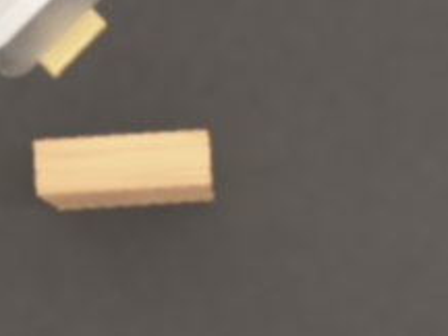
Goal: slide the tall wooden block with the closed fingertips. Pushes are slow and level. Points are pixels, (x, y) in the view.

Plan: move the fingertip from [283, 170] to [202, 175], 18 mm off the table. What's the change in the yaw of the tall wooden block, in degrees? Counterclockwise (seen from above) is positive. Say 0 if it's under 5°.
0
